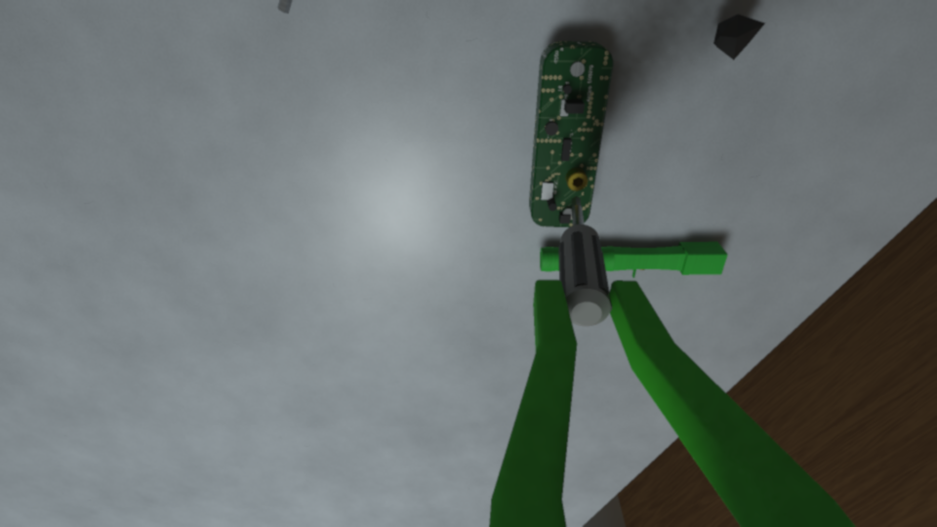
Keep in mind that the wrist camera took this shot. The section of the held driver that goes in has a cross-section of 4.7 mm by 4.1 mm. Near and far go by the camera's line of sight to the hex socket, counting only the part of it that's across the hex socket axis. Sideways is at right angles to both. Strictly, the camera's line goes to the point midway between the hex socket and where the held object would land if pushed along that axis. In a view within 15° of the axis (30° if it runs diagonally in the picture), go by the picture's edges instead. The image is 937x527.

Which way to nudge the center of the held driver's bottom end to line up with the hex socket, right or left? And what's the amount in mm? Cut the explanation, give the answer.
Right, 3.9 mm
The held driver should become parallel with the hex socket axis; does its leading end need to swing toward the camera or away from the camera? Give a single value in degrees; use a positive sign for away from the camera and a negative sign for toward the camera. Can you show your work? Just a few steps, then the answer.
If it were straight, the held driver would be seen about 28° from end-on
It's seen about 25° from end-on
Its rear end leans 28 - 25 = 3° toward the camera, so its leading end points away from the camera
=> -3
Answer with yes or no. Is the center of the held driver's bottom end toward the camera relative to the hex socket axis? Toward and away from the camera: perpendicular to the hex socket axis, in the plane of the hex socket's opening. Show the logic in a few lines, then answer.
Leading end at (575, 200), hex socket at (577, 182)
Gap along the axis ≈ 2.2 mm
Pushed straight in, it lands at (575, 198)
Its miss has a component of 13.7 px away from the camera
Scale that way ≈ 1.9 px/mm
Offset = 13.7 / 1.9 = 7.2 mm
=> No
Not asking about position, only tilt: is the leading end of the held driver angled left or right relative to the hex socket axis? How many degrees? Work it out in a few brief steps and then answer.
Leading end at (575, 200)
50 mm back along its center line: (581, 255)
If it were straight, that would be at (598, 256)
The difference has a component of 15.2 px left
At about 2.68 px/mm, that's 15.2 / 2.68 = 5.7 mm
Its rear end leans asin(5.7 / 50) = 7° that way, so its leading end points right
=> Right, 7°
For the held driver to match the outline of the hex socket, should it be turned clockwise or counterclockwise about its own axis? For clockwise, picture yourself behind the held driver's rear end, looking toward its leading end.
Clockwise
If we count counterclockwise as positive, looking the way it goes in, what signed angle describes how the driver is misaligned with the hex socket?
12°
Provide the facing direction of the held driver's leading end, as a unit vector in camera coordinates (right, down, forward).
[0.15, -0.54, 0.83]
